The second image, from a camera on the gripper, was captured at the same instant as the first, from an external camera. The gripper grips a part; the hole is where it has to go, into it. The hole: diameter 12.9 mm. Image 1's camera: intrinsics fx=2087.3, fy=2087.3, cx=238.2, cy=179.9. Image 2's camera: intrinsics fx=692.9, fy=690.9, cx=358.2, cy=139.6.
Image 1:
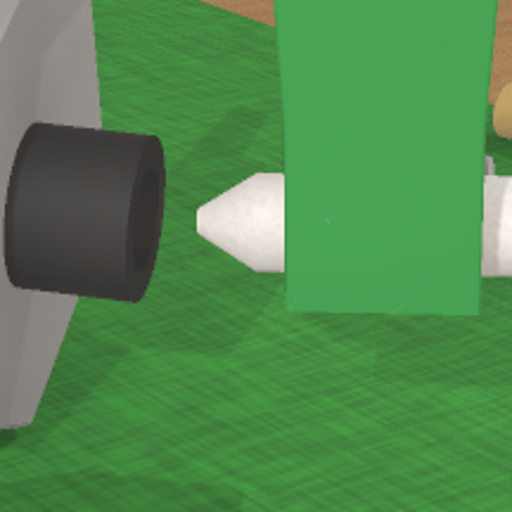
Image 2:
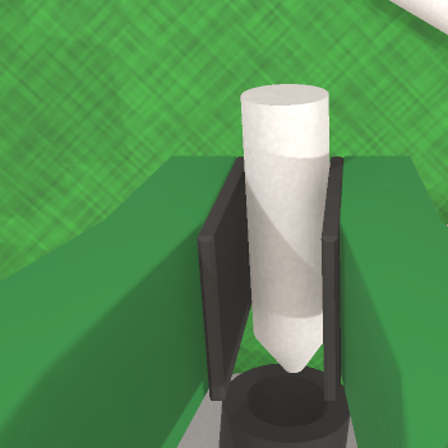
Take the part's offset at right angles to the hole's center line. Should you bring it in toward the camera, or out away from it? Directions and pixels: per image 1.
Out away from it

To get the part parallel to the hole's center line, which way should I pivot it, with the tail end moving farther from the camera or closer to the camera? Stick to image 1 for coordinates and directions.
Closer
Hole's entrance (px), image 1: (146, 219)
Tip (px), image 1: (197, 220)
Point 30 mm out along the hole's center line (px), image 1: (399, 249)
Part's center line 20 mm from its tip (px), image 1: (369, 223)
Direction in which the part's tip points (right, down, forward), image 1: [-1.00, -0.02, 0.08]
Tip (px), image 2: (294, 366)
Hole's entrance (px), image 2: (287, 399)
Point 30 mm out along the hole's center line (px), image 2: (305, 218)
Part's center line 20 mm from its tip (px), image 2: (290, 247)
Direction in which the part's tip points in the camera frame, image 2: [0.00, 0.95, 0.31]
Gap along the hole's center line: 6 mm
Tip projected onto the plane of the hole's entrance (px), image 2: (290, 403)
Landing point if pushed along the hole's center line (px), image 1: (145, 214)

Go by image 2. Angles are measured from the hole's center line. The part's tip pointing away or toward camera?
away
